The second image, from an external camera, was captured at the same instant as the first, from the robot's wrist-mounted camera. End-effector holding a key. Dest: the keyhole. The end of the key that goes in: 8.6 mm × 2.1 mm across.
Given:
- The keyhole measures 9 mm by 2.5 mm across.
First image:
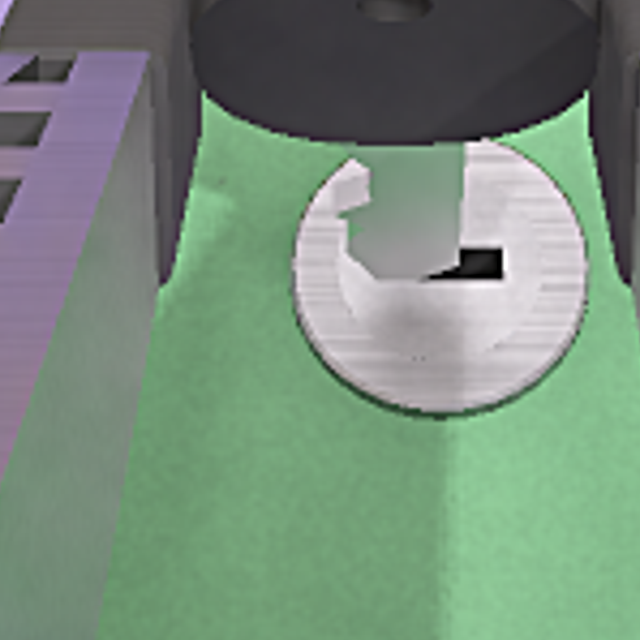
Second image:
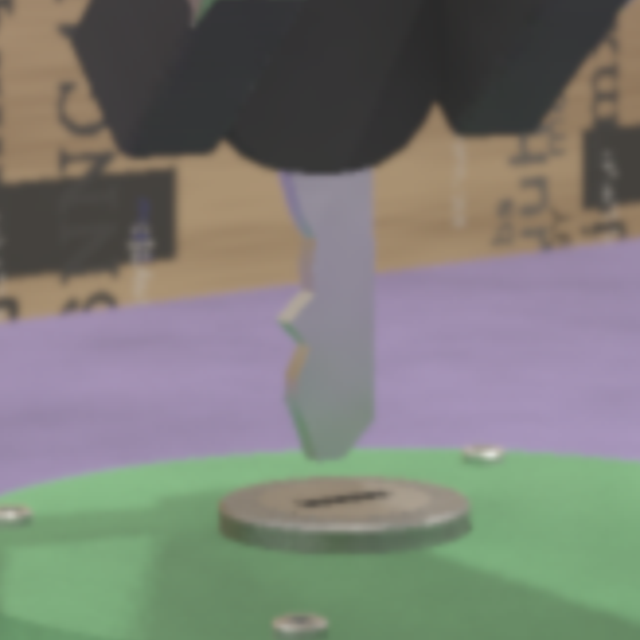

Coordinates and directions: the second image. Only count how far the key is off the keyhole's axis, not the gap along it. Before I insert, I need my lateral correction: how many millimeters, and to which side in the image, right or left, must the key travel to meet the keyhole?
2 mm, right
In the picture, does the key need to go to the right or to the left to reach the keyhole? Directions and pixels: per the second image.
It needs to go to the right.
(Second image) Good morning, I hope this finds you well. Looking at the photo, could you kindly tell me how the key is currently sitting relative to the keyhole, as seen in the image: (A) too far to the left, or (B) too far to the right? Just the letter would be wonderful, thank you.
A
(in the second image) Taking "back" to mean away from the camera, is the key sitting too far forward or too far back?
too far forward
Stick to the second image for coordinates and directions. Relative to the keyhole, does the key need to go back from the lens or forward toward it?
Back from the lens, 3 mm.
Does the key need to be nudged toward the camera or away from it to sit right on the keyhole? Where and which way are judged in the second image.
Away from it
